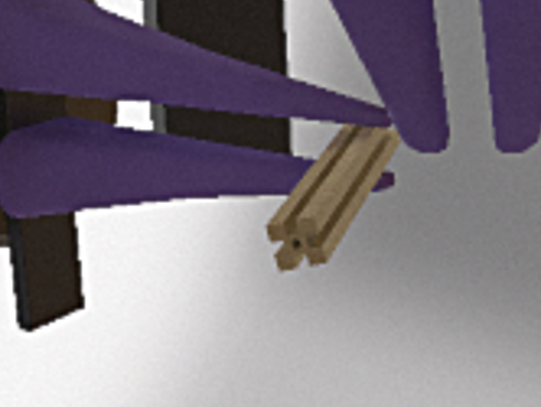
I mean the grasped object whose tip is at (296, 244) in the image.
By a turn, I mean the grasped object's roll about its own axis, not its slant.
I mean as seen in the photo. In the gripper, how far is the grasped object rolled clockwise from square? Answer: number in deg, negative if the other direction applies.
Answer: -12
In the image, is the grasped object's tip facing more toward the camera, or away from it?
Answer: Toward
